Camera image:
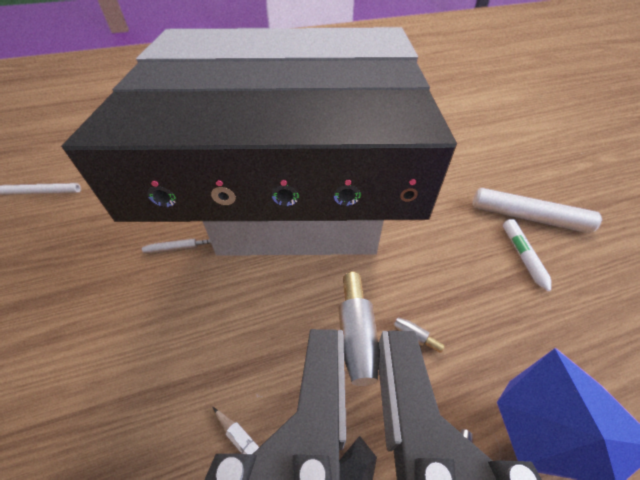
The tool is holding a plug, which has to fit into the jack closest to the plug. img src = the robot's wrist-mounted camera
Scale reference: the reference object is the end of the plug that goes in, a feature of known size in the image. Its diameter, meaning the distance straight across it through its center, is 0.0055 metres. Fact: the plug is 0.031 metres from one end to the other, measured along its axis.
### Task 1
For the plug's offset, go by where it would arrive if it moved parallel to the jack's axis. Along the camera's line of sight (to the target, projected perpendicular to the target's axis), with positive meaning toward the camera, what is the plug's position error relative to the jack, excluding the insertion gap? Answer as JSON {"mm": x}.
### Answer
{"mm": -7.5}

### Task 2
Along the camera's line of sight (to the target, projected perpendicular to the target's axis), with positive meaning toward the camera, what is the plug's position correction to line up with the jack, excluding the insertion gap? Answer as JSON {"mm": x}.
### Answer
{"mm": 7.5}

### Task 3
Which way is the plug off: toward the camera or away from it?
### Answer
Away from the camera, 7.5 mm.

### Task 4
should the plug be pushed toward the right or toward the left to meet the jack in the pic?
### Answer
toward the right

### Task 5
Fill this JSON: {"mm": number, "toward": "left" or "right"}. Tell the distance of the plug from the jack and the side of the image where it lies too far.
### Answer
{"mm": 0.9, "toward": "left"}

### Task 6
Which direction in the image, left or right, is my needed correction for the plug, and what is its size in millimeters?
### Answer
Right, 0.9 mm

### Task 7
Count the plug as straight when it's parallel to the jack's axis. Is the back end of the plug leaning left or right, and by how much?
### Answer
Right, 2°

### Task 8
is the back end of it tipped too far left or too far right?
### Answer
right

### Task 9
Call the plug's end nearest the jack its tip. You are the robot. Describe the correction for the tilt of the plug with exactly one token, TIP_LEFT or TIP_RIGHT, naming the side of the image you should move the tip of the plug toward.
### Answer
TIP_RIGHT
